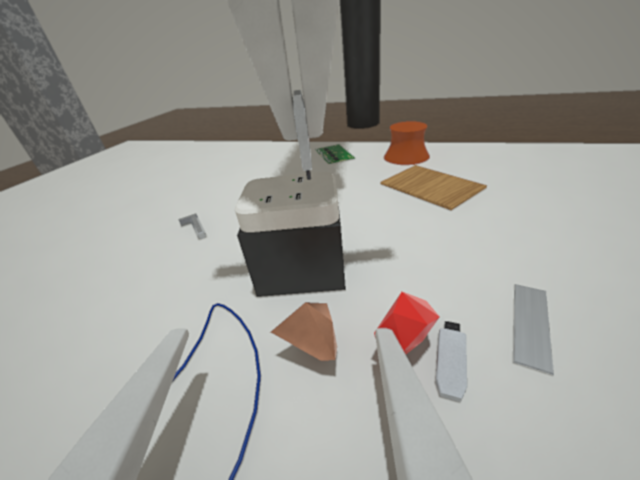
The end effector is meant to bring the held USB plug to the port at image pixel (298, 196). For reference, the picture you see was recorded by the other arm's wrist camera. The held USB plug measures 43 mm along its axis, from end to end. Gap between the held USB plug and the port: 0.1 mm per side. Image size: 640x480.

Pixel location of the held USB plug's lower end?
(308, 176)
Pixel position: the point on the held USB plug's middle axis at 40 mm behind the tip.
(297, 98)
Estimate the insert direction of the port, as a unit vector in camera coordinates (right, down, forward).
[0.10, 0.81, 0.58]
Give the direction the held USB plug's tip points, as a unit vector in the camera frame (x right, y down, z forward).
[0.10, 0.76, 0.64]
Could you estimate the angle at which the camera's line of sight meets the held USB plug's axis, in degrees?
62°
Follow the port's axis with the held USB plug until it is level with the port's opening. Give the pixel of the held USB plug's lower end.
(311, 195)
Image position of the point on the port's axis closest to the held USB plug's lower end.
(295, 177)
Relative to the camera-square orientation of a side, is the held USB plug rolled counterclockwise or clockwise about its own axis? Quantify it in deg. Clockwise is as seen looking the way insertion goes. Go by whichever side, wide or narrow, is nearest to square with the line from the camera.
Unclear from this view: probably between 30° clockwise and 2° counterclockwise. I'd look again from closer, or from another side.
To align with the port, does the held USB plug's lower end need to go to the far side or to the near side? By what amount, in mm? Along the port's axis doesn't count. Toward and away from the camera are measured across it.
far side, 1 mm
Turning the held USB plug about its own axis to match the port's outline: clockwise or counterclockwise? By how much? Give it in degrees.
Unclear from this view: probably between 7° clockwise and 24° counterclockwise. I'd look again from closer, or from another side.
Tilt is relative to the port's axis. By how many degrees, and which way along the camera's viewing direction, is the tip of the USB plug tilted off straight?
5° away from the camera
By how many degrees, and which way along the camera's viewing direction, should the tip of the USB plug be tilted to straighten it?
5° toward the camera
